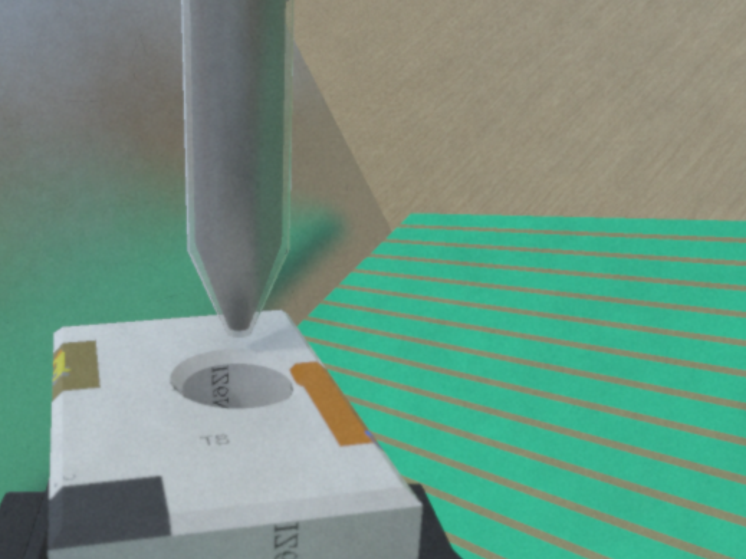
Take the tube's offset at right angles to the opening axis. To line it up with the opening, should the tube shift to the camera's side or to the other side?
the camera's side
